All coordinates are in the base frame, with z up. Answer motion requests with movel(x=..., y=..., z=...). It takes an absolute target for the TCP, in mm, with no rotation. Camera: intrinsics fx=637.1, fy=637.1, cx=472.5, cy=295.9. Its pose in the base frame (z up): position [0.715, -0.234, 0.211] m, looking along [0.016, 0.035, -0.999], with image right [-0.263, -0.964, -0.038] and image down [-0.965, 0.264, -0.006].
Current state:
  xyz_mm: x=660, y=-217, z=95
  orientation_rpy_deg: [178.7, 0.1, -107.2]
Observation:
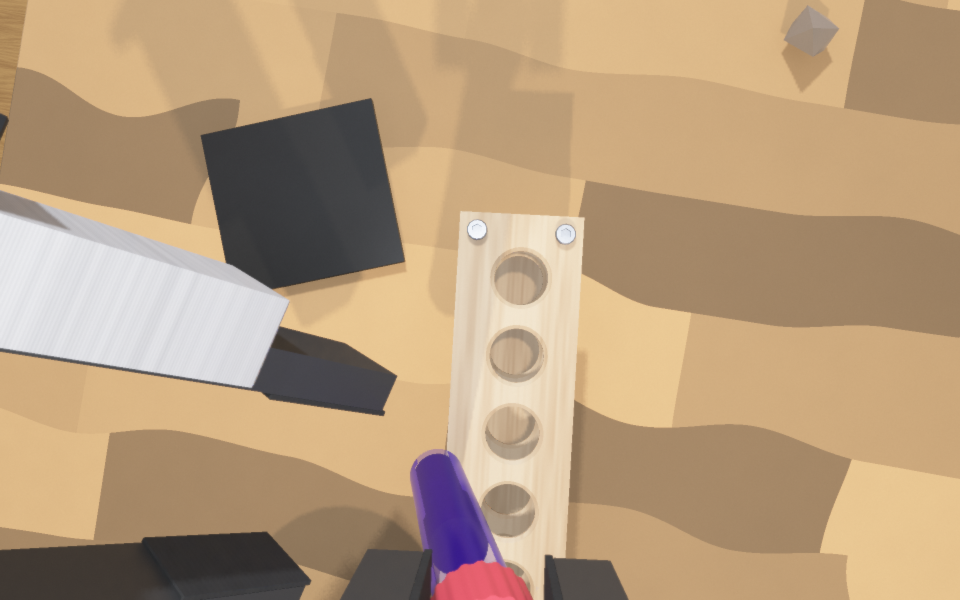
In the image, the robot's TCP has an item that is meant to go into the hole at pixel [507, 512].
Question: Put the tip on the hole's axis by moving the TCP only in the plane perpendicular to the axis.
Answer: movel(x=642, y=-235, z=95)
